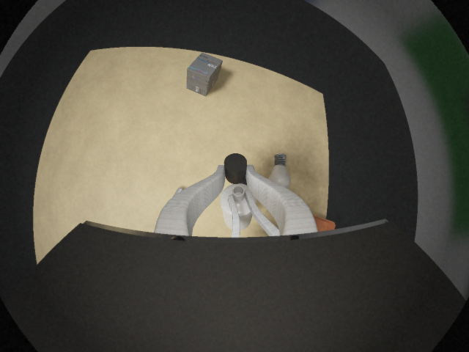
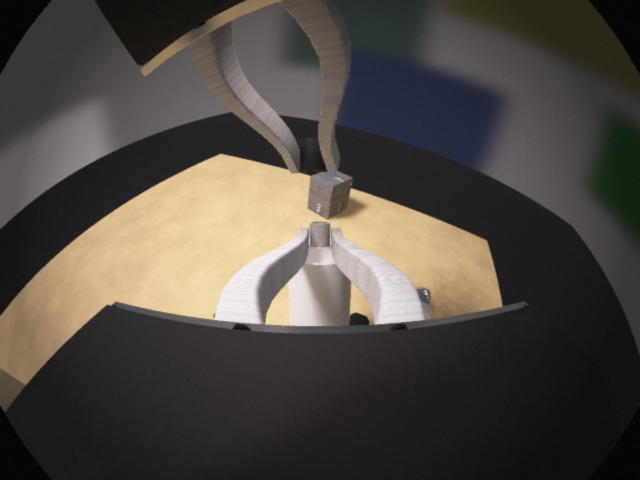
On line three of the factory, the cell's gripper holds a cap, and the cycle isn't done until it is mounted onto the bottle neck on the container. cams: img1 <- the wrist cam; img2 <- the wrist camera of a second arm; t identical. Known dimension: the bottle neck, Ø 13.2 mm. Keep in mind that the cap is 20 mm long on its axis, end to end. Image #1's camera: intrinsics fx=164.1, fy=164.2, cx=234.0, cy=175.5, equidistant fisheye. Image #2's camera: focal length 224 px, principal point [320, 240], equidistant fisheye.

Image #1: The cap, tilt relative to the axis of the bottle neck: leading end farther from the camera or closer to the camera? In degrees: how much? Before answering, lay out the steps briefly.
If it were straight, the cap would be seen about 33° from end-on
It's seen about 31° from end-on
Its back end leans 33 - 31 = 2° closer to the camera, so its leading end points farther from the camera
Answer: 2° farther
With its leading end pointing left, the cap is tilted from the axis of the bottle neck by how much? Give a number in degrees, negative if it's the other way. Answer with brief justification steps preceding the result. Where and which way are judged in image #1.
Leading end at [235, 175]
20 mm back along its center line: [235, 162]
If it were straight, that would be at [235, 161]
The difference has a component of 0.0 px left
At about 1.26 px/mm, that's 0.0 / 1.26 = 0.0 mm
Its back end leans asin(0.0 / 20) = 0° that way
Answer: 0
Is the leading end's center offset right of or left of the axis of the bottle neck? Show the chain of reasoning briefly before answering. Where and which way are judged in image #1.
Leading end at [235, 175], bottle neck at [238, 190]
Gap along the axis ≈ 32.3 mm
Pushed straight on, it lands at [235, 191]
Its miss has a component of 2.7 px left
Scale that way ≈ 0.94 px/mm
Offset = 2.7 / 0.94 = 2.9 mm
Answer: Left
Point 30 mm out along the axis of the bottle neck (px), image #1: [238, 175]
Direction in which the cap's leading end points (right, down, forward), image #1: [0.01, 0.51, 0.86]
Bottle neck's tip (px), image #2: [320, 222]
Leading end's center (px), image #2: [315, 171]
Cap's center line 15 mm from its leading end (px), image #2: [314, 148]
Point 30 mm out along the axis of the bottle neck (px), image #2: [320, 175]
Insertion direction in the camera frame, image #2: [0.00, 0.98, 0.21]
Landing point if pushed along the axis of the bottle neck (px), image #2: [315, 222]
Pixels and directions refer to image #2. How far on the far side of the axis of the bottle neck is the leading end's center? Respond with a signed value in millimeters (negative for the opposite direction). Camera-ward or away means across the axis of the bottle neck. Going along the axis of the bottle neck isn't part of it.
-0.3
